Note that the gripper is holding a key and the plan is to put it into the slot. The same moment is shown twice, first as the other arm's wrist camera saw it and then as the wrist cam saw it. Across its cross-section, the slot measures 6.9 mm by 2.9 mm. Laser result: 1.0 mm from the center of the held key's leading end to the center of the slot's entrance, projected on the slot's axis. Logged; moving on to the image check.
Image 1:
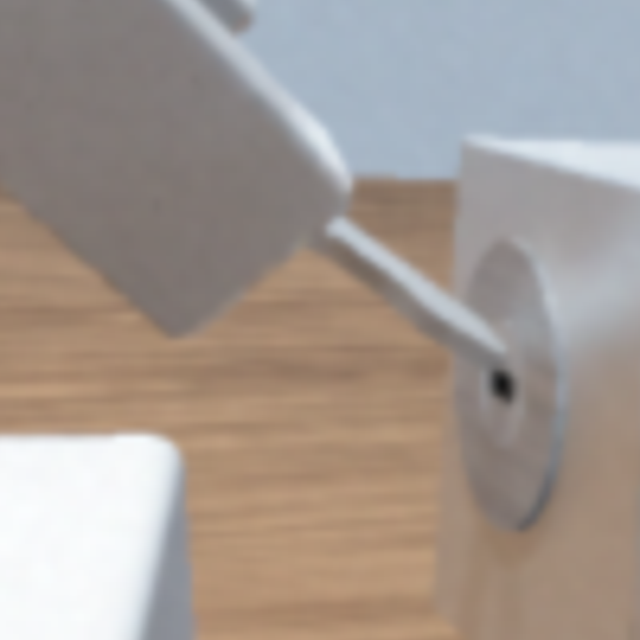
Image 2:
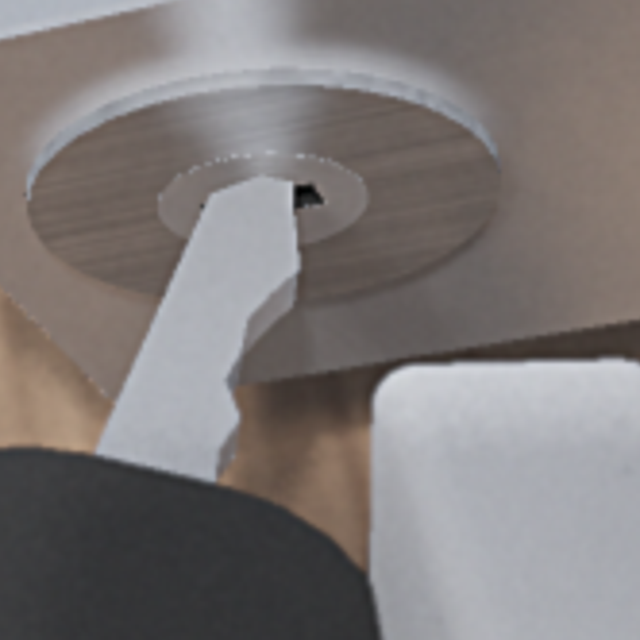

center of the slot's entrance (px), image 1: (502, 384)
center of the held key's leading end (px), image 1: (498, 361)
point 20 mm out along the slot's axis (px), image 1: (300, 384)
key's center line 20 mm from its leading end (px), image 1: (332, 239)
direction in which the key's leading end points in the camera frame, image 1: [0.78, 0.59, 0.21]
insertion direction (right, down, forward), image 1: [0.95, 0.03, 0.30]
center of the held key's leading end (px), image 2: (274, 196)
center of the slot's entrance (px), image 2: (262, 203)
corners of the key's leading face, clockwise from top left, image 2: (260, 175), (293, 182), (288, 216), (256, 209)
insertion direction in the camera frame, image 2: [-0.02, -0.87, 0.50]
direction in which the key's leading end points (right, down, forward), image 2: [0.29, -0.48, 0.83]
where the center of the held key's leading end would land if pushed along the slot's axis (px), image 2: (273, 180)
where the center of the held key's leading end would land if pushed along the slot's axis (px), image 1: (508, 361)
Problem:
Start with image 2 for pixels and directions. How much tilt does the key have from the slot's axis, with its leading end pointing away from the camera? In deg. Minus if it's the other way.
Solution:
32
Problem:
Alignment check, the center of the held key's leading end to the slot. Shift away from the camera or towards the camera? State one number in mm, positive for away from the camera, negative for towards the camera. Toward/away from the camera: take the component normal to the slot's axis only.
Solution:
2.8
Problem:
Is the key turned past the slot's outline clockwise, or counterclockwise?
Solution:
clockwise
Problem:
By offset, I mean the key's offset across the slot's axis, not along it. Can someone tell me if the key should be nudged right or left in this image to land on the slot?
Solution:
It should be nudged left.
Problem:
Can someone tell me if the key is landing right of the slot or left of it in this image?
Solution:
It's landing right of it.
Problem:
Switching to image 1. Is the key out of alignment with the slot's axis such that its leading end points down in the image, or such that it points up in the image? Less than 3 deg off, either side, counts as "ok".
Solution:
down
